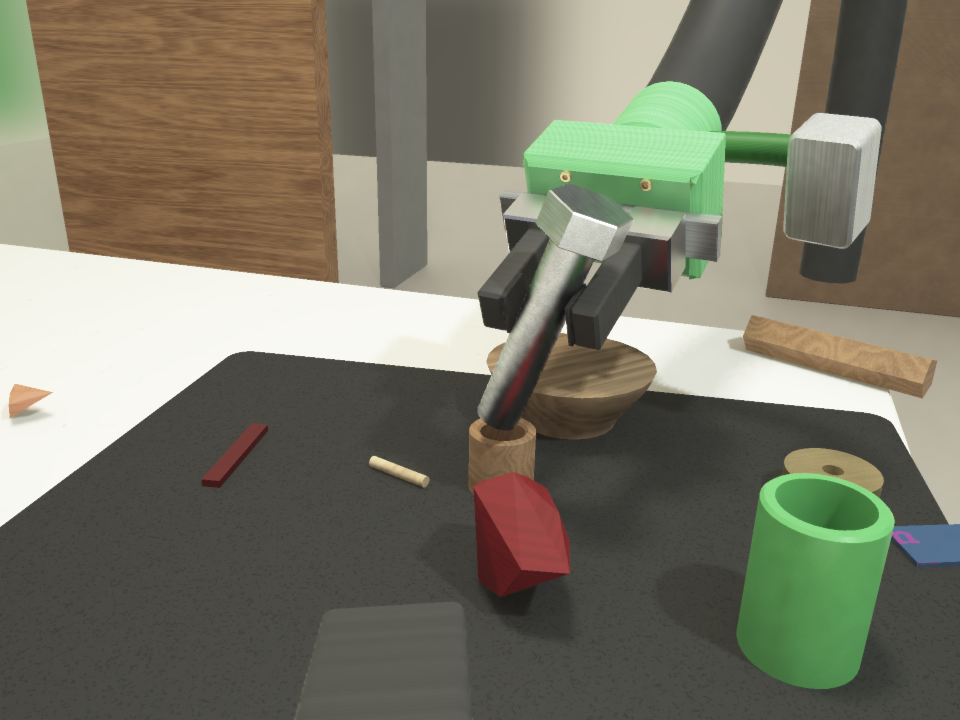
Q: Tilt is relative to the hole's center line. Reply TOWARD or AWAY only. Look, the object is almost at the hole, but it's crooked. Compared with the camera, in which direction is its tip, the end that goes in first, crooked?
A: AWAY
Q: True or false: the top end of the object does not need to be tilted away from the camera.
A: False
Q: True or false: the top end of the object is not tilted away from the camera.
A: True
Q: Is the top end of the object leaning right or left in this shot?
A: Right.
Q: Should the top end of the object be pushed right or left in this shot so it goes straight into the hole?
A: Left.
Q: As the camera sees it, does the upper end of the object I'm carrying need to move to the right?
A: No
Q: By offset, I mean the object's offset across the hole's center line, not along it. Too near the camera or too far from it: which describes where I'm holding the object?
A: Too near the camera.
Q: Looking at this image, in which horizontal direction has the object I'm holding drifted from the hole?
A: To the left.
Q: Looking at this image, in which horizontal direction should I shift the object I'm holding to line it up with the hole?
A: To the right.
